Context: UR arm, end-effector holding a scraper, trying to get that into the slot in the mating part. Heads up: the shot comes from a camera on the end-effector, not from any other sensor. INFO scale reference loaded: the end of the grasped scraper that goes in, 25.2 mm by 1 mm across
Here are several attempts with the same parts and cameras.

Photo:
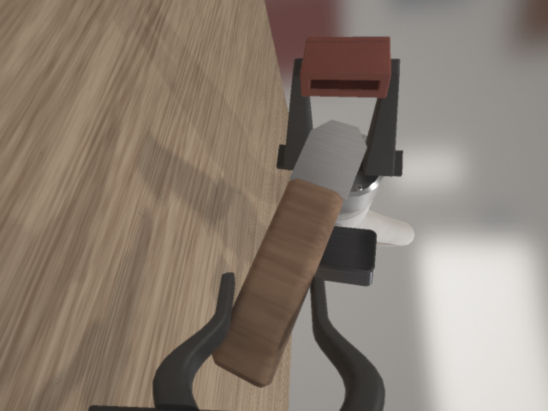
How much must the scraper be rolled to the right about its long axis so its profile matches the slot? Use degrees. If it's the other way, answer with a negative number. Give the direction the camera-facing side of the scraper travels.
-1

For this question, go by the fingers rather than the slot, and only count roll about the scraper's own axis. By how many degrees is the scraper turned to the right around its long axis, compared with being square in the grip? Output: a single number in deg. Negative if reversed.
-10

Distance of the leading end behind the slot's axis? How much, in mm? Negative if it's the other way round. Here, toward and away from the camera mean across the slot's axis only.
9.5

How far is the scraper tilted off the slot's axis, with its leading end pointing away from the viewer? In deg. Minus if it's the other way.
-13

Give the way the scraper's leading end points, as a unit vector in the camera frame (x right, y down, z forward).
[0.40, -0.89, 0.22]

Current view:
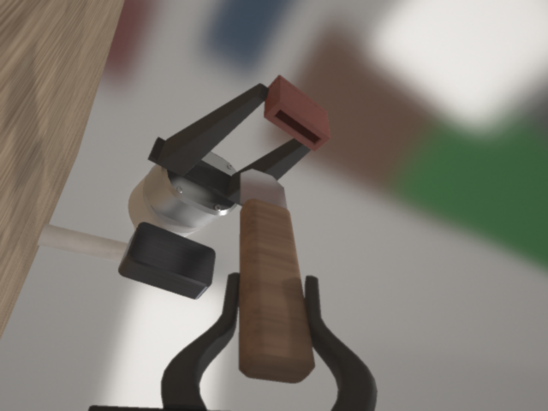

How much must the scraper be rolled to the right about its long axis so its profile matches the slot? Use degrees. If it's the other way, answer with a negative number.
13

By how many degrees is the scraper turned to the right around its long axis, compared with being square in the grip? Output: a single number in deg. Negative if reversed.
24

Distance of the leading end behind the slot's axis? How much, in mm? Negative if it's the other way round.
19.8

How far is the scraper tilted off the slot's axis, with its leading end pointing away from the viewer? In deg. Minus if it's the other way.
10

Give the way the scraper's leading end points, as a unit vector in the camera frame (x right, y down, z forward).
[-0.07, -0.64, 0.76]

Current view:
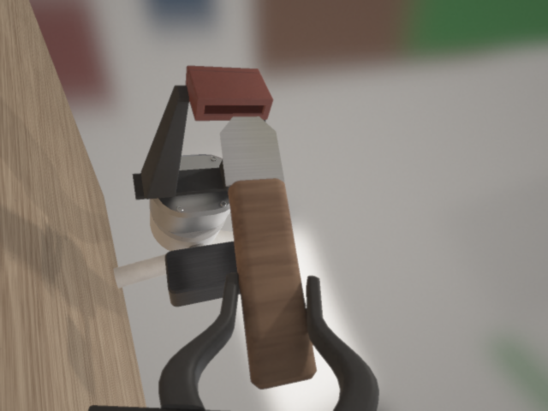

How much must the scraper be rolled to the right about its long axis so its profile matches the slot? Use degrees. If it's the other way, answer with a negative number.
7

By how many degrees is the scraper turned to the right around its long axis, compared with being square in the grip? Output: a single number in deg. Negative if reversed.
12

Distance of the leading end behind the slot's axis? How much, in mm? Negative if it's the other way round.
-4.1

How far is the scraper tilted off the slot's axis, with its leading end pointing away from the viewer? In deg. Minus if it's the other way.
-13

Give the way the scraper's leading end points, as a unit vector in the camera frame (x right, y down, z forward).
[-0.15, -0.94, 0.29]

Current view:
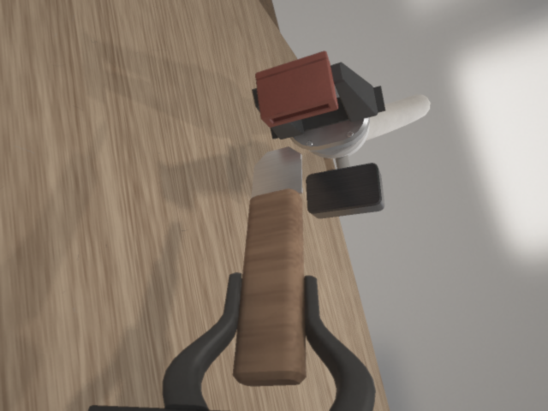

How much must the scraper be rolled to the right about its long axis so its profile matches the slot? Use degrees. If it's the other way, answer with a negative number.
1

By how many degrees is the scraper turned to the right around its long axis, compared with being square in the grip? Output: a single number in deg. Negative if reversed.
-23

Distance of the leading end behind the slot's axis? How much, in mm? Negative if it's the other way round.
8.4

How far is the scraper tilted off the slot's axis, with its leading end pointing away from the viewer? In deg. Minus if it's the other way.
28

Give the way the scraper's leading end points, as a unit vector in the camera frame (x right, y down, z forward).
[0.03, -0.79, 0.61]

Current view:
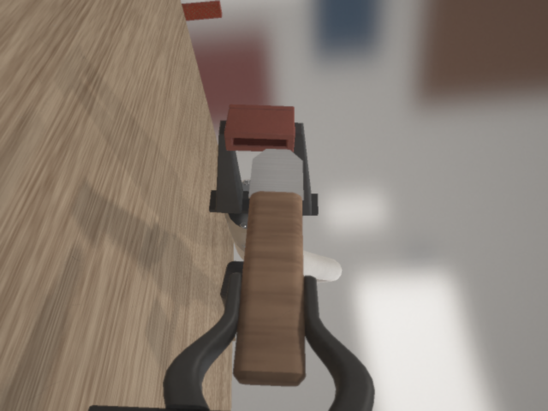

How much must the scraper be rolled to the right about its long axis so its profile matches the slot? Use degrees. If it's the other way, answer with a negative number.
0

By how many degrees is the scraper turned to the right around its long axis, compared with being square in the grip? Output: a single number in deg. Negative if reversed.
0

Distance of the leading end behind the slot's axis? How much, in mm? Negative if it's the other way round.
-3.0

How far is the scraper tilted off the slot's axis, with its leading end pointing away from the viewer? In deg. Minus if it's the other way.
-1

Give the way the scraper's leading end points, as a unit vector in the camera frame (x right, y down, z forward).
[0.03, -0.79, 0.61]

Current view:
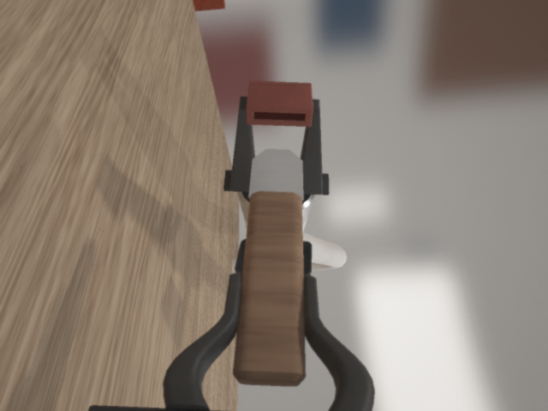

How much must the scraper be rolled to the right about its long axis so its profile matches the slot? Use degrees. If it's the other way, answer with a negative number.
0

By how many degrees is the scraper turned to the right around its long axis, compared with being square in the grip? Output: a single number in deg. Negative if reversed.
0

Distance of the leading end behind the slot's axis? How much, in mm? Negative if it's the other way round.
0.0

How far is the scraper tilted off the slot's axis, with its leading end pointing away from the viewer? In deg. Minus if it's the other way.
0

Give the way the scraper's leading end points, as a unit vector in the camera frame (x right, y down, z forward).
[0.03, -0.79, 0.61]
